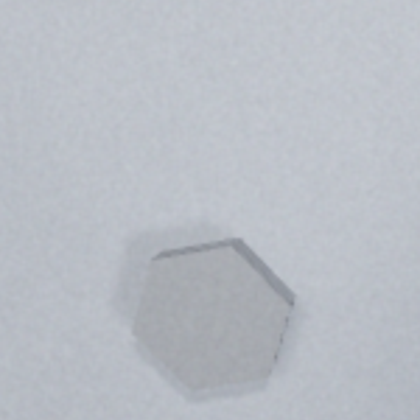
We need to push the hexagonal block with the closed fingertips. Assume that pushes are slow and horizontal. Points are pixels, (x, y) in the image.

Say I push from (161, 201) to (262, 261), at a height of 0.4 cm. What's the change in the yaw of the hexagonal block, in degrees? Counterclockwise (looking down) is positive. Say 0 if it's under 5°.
-30
